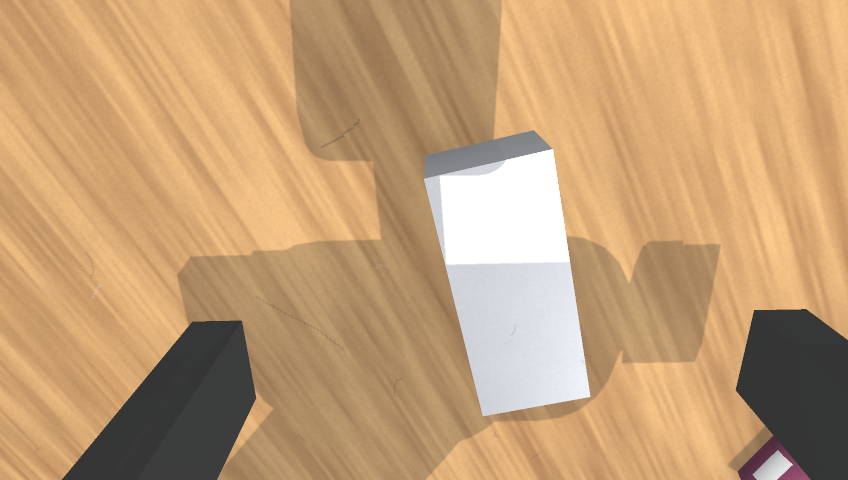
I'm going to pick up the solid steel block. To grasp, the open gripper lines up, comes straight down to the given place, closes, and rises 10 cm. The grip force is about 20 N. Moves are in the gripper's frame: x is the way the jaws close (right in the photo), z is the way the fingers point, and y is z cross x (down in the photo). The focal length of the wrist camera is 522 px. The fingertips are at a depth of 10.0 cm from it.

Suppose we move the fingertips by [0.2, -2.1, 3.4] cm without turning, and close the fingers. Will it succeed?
Yes

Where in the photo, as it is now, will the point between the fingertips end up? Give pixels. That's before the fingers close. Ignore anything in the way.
[489, 193]
